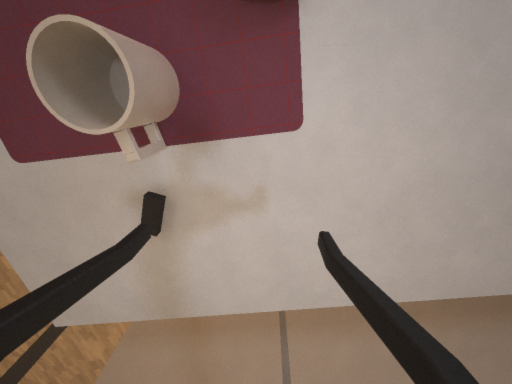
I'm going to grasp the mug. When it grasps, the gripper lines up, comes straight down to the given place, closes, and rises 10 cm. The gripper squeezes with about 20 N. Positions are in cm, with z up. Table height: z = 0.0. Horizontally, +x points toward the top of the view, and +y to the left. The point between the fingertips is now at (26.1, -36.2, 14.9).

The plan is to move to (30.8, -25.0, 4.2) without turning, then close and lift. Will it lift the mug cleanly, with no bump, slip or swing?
Yes.
